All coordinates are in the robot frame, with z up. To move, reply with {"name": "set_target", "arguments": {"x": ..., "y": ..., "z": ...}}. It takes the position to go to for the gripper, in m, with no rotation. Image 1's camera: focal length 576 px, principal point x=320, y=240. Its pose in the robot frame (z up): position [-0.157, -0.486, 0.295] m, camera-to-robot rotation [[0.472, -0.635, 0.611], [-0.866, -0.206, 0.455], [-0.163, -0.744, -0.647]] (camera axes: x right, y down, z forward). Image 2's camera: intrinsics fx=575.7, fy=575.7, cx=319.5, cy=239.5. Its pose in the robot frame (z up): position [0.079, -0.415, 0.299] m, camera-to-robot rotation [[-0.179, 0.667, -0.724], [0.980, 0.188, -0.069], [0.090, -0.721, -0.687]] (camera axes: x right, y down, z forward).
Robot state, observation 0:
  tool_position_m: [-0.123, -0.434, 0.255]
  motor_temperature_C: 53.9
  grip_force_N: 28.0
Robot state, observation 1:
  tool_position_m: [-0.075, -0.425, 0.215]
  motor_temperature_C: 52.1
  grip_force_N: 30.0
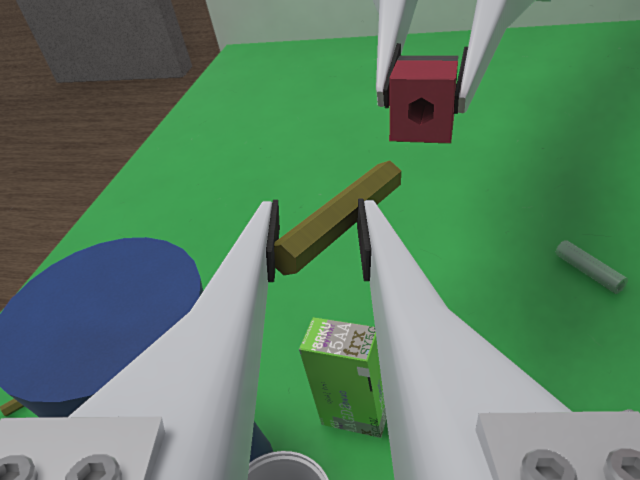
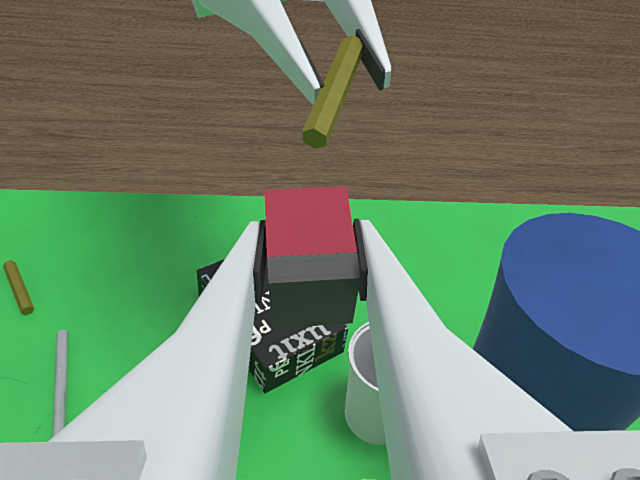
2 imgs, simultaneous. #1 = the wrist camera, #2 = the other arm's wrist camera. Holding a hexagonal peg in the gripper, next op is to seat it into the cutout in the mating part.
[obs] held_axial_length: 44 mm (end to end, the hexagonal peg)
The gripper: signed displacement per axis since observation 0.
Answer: [0.048, 0.009, -0.040]

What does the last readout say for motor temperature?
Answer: 52.1 C

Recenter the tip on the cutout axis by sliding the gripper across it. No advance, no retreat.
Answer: {"name": "set_target", "arguments": {"x": -0.073, "y": -0.430, "z": 0.220}}
